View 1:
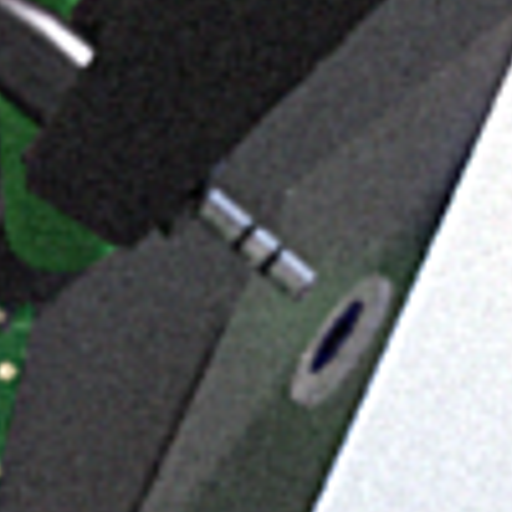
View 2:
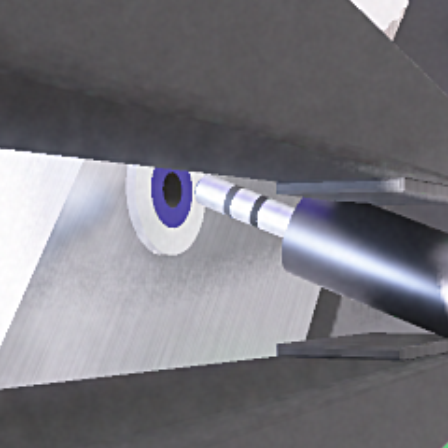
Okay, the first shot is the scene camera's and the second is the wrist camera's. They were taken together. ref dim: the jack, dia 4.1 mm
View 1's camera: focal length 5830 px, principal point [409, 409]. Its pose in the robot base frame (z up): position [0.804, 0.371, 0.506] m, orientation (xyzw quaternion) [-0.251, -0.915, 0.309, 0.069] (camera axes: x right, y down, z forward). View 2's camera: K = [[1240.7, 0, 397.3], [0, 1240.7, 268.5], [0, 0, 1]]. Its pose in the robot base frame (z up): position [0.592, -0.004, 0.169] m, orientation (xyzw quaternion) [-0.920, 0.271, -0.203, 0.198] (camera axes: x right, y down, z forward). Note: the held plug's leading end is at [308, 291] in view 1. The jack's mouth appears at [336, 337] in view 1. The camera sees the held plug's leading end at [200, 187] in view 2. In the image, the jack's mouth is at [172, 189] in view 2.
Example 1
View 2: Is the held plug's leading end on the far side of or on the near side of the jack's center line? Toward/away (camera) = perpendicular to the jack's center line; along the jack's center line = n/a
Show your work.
View 2: tip at [200, 187], jack at [172, 189]
View 1: tip at [308, 291], jack at [336, 337]
Let g be the gap along the axis, d the offset away from view 2's camera, and s the offset downward in view 2
s ≈ -0.1 mm
In view 2 it looks 3.2 mm out along the axis: 0.85 g + 0.53 d = 3.2
In view 1 it looks -2.2 mm across the axis (down is positive): 0.96 d - 0.26 s = -2.2
Solving: g = 5.2 mm, d = -2.3 mm
Final answer: near side
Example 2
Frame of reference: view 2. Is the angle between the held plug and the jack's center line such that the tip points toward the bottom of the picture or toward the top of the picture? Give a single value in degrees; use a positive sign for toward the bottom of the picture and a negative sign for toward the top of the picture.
-20
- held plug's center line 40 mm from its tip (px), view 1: [4, 32]
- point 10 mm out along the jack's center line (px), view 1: [255, 282]
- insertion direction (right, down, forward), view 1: [0.80, 0.54, 0.26]
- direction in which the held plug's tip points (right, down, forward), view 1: [0.76, 0.65, -0.07]
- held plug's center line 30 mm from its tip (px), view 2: [438, 281]
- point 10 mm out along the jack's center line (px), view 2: [248, 187]
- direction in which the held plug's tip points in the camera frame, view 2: [-0.87, -0.35, 0.34]
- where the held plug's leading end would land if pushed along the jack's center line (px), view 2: [161, 189]
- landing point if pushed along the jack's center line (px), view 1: [350, 320]
